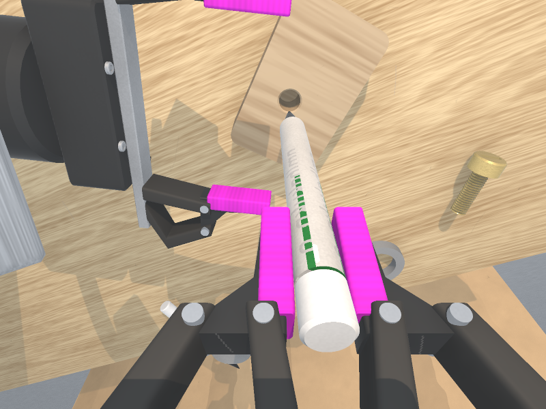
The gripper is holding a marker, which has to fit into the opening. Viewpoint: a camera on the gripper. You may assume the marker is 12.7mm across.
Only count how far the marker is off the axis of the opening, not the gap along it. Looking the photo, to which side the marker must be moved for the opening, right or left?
Right
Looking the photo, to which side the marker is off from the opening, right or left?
Left
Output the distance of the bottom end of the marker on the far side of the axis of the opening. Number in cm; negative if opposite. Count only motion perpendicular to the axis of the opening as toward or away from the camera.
0.05
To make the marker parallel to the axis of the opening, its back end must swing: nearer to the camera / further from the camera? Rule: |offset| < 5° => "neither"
neither
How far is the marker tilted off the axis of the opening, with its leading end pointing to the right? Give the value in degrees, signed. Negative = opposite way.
-1
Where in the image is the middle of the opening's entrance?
(289, 101)
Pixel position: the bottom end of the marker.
(289, 112)
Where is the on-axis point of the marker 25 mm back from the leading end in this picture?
(292, 128)
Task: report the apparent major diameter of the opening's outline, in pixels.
22
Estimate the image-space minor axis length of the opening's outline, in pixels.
21
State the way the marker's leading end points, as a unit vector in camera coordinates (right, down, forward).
[-0.02, -0.57, 0.82]
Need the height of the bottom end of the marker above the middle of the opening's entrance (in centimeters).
1.83
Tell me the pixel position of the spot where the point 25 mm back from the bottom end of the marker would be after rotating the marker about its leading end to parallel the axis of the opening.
(291, 128)
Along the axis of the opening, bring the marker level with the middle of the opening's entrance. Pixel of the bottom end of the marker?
(287, 102)
